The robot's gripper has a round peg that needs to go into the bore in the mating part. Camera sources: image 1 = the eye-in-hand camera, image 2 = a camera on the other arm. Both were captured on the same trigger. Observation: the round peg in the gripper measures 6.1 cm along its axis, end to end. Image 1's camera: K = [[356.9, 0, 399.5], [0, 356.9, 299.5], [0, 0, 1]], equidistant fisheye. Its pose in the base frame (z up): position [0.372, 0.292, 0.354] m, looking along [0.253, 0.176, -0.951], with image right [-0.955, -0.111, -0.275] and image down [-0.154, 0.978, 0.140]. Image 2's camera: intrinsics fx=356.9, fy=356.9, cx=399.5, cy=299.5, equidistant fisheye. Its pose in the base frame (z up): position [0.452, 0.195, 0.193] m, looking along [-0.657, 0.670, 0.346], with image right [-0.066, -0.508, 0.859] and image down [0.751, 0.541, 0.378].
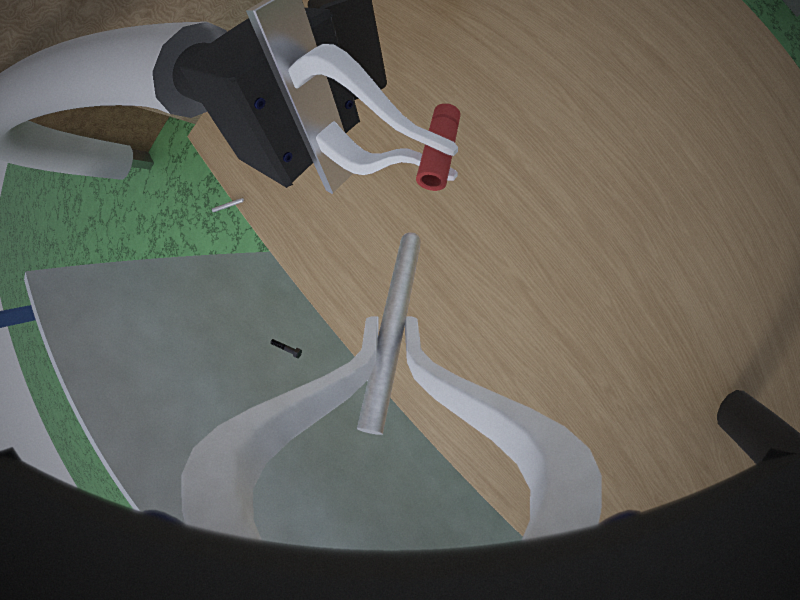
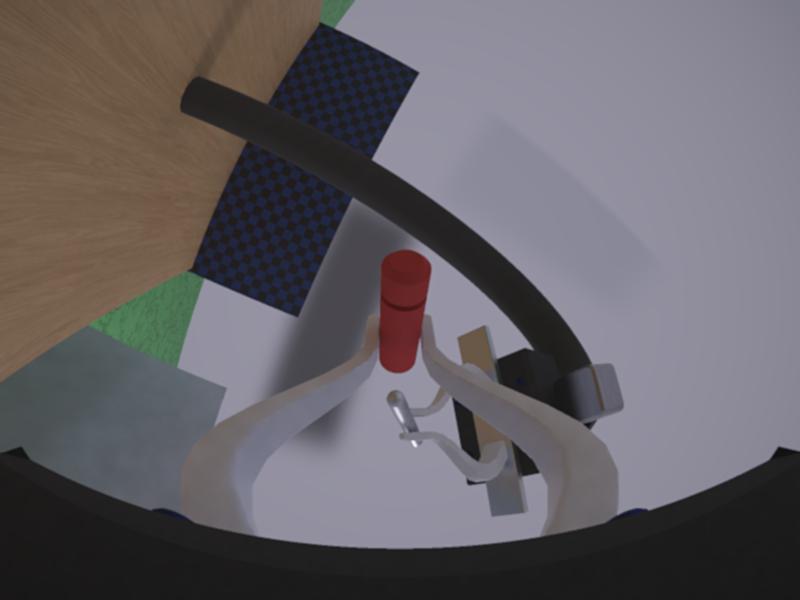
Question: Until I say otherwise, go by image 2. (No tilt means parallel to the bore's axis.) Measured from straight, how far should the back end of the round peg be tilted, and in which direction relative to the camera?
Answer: 5°, toward the camera
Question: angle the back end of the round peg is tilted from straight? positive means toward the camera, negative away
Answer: -5°
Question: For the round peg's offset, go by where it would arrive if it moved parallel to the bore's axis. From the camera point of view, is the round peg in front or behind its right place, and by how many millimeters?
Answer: In front, 1.9 mm
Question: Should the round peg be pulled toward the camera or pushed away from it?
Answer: pushed
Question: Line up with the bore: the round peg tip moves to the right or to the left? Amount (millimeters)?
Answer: 0.2 mm left
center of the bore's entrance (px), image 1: (431, 181)
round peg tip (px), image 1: (412, 234)
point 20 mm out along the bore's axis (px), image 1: (419, 231)
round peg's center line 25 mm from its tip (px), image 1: (397, 302)
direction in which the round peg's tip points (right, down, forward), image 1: [0.18, -0.85, 0.49]
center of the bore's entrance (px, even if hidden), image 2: (397, 357)
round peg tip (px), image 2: (394, 395)
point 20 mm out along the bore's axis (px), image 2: (394, 388)
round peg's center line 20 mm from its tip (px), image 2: (403, 414)
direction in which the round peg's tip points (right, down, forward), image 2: [-0.16, -0.59, -0.79]
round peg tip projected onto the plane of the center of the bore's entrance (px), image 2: (397, 363)
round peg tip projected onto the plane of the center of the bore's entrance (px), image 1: (425, 180)
